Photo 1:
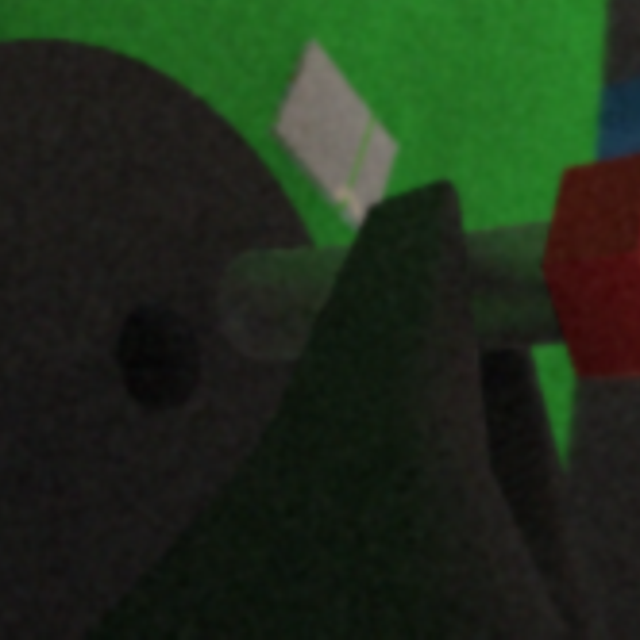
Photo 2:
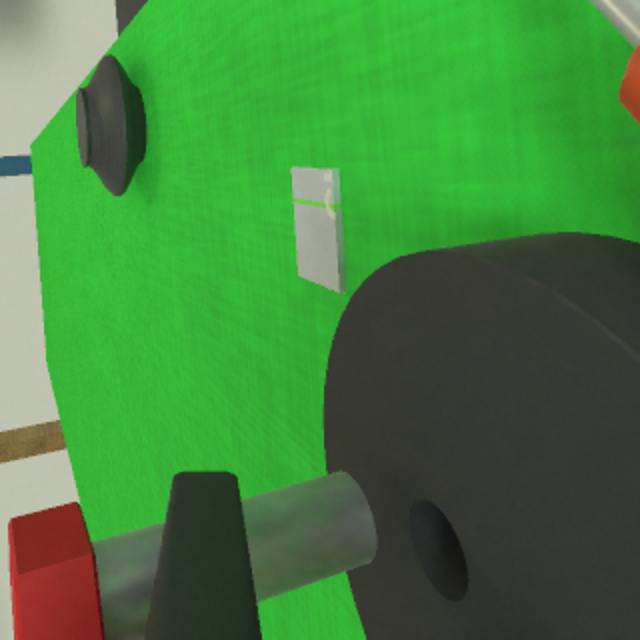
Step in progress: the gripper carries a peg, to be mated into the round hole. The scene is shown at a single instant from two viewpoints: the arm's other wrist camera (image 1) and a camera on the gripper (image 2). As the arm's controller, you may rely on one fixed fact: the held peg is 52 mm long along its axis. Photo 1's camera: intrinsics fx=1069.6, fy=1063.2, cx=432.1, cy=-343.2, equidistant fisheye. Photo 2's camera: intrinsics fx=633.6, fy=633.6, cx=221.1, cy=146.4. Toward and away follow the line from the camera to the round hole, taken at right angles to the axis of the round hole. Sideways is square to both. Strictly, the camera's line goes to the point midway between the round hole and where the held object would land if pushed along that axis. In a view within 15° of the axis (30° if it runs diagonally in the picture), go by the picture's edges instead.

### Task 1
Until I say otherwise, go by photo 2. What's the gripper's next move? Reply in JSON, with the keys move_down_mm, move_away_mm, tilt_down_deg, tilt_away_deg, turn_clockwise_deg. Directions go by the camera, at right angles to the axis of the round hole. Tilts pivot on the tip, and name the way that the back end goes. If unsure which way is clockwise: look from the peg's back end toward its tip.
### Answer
{"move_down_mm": 7.3, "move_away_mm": -5.9, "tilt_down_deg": -1, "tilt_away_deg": 3, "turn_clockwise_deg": 0}
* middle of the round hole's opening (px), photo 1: [159, 357]
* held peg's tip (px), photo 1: [255, 304]
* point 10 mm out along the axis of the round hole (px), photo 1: [226, 356]
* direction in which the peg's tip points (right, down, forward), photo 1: [-0.86, 0.35, 0.38]
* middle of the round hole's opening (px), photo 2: [436, 548]
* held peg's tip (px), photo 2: [352, 516]
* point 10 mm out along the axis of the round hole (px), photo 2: [380, 567]
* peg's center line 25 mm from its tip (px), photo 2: [206, 562]
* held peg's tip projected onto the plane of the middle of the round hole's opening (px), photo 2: [400, 501]
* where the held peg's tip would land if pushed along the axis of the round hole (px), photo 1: [197, 308]

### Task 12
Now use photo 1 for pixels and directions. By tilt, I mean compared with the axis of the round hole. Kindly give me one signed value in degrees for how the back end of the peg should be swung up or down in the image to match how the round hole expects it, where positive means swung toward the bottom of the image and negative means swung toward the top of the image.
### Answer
-2.6°

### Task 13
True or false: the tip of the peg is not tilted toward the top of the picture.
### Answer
False
